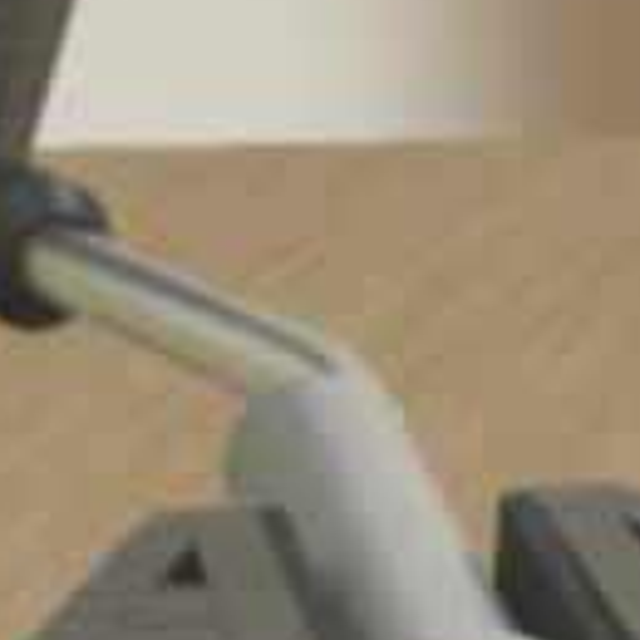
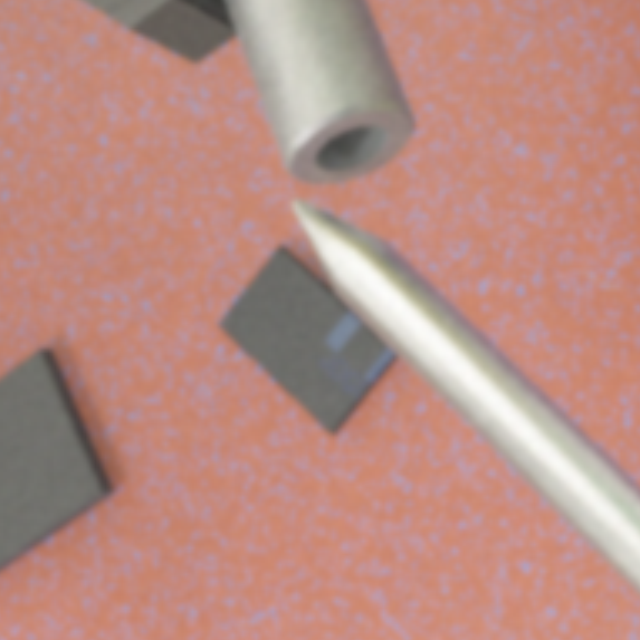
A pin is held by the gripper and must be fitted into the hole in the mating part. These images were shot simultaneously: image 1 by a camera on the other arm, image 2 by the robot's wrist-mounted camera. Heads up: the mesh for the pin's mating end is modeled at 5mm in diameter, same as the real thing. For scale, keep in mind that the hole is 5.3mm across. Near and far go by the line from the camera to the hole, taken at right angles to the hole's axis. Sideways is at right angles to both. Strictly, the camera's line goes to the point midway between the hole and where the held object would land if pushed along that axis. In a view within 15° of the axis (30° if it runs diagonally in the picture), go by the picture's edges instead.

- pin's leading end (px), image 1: (402, 424)
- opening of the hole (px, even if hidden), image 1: (312, 455)
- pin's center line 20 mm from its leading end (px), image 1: (208, 333)
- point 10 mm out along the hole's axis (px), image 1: (275, 377)
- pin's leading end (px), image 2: (296, 202)
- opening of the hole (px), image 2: (352, 148)
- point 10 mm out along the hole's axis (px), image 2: (398, 267)
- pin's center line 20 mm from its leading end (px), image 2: (484, 387)
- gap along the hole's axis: 1.6 mm
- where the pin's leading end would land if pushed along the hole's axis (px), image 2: (289, 184)
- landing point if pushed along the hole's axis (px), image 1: (409, 437)
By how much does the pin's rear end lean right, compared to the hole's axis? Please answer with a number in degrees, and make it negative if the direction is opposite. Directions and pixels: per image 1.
-21
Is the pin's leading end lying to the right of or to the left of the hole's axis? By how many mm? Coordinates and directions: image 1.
4.8 mm right
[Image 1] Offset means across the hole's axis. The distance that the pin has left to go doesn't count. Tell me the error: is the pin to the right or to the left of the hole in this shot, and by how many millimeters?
To the right, 4.8 millimeters
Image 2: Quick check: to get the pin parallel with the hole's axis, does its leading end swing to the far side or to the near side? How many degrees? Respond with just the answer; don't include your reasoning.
3° to the near side
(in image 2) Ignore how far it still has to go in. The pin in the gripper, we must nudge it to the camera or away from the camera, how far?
To the camera, 1.4 mm.
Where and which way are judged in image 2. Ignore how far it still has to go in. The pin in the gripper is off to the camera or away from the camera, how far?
Away from the camera, 1.4 mm.
